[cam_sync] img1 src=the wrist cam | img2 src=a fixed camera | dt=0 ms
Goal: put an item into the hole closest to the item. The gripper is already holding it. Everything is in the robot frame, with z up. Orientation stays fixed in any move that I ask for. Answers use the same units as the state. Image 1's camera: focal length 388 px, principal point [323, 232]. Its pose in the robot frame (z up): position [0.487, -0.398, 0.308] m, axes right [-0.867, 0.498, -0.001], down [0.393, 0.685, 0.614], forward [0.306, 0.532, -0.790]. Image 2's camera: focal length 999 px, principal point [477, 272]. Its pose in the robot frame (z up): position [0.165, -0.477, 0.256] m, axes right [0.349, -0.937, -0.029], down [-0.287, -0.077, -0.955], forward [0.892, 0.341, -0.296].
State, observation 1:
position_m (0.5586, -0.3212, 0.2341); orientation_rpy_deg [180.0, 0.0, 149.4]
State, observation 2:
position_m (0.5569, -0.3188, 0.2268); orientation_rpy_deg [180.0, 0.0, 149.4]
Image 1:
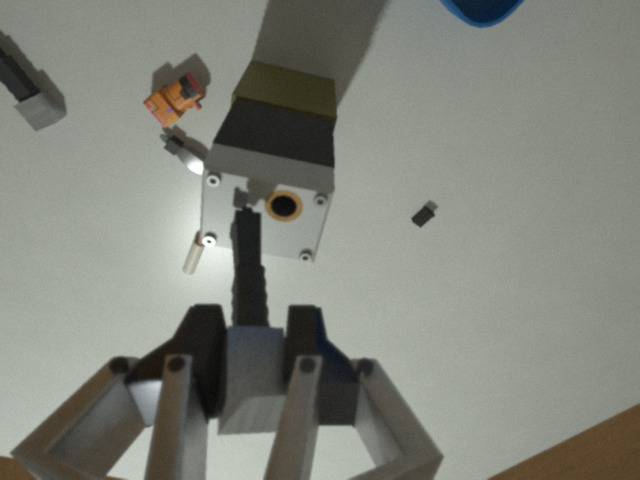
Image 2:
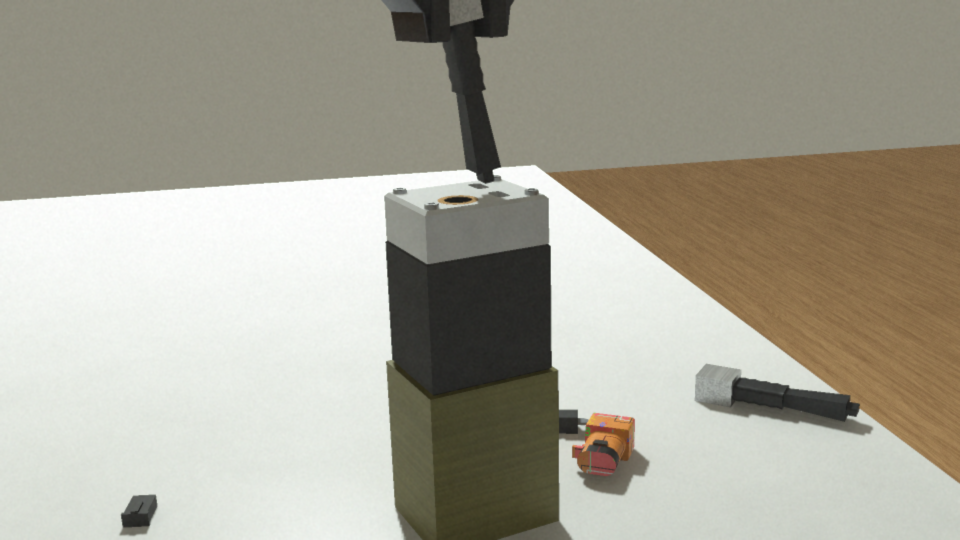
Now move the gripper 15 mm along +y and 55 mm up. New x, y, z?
(0.5569, -0.3038, 0.2818)
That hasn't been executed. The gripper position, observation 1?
(0.5586, -0.3212, 0.2341)
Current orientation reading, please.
[180.0, 0.0, 149.4]
